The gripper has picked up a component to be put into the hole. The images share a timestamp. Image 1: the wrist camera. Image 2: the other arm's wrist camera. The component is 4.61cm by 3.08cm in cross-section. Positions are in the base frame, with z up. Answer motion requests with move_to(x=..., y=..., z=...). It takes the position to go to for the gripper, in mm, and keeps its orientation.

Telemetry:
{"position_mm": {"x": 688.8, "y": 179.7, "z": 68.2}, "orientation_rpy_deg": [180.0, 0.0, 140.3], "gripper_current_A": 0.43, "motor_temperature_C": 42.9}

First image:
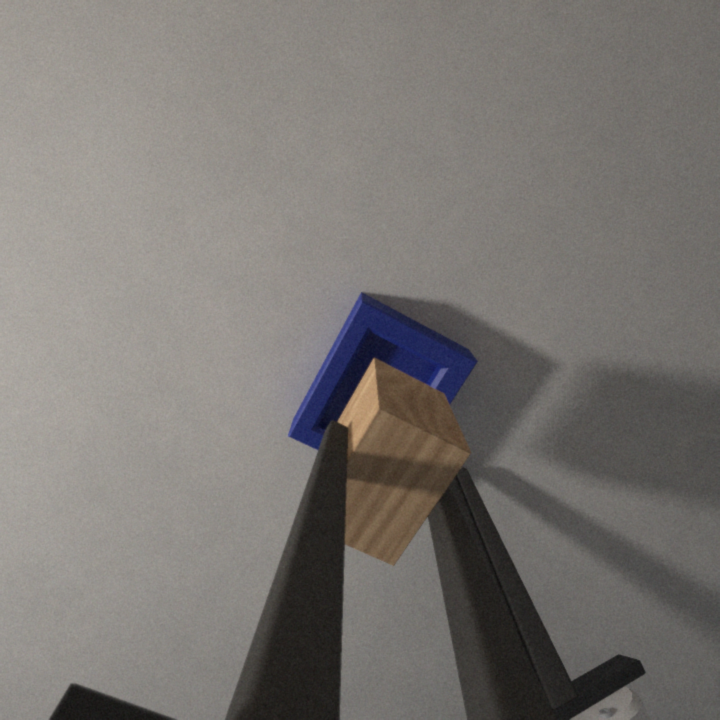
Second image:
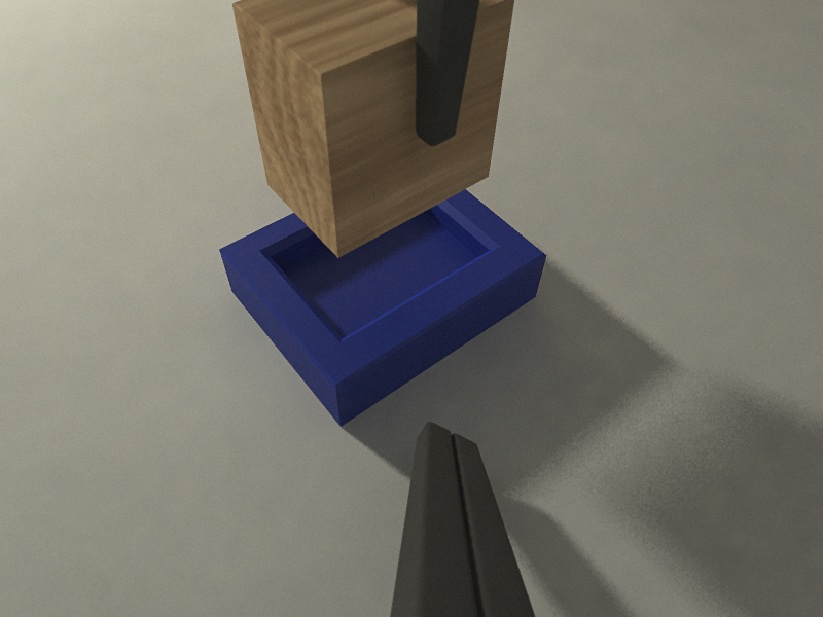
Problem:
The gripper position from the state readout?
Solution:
{"x": 688.8, "y": 179.7, "z": 68.2}
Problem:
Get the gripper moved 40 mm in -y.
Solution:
move_to(x=688.8, y=139.7, z=68.2)
